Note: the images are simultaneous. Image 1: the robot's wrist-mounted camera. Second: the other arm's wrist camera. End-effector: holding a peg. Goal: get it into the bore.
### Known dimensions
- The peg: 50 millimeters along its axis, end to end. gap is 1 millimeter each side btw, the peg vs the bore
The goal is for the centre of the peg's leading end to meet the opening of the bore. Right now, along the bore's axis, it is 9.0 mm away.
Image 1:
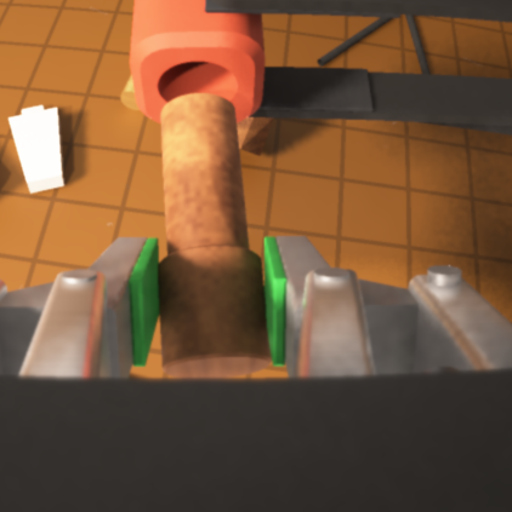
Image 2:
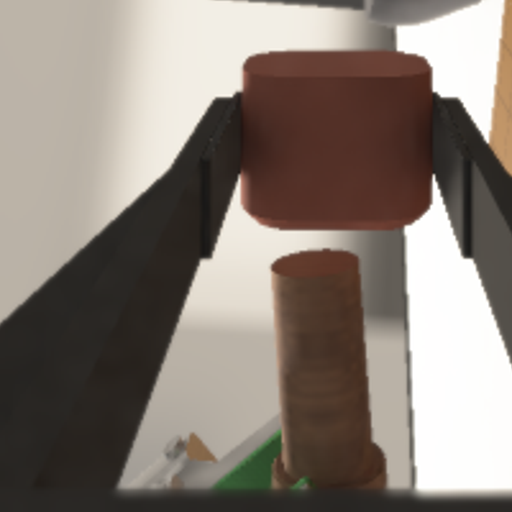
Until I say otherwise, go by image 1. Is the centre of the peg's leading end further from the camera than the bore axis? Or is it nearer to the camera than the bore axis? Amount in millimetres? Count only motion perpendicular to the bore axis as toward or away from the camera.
2.8 mm nearer
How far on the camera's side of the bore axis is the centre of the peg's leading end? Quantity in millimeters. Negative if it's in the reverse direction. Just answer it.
+2.8
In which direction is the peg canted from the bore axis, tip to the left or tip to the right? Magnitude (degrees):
3° left
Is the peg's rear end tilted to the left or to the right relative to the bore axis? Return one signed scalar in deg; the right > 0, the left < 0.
+3
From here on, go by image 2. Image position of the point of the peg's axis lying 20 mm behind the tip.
x=323, y=389
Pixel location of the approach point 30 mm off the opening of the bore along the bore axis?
x=332, y=391
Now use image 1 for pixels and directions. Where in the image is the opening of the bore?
x=197, y=87
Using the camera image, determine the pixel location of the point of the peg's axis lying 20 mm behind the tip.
x=205, y=206
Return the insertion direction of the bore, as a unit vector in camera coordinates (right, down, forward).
[-0.02, -0.89, 0.46]
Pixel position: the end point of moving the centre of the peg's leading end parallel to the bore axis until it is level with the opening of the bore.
x=198, y=78
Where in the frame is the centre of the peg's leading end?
x=198, y=114
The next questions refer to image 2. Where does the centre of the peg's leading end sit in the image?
x=314, y=262
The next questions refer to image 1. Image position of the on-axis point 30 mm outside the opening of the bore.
x=197, y=215
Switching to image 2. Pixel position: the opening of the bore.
x=332, y=206
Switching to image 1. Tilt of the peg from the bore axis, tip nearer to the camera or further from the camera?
nearer
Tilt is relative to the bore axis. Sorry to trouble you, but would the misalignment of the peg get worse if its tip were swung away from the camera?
No
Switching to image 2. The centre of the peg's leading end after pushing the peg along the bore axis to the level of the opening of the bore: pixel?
x=314, y=207
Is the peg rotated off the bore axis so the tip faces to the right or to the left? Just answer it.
left
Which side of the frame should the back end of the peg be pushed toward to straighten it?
Left
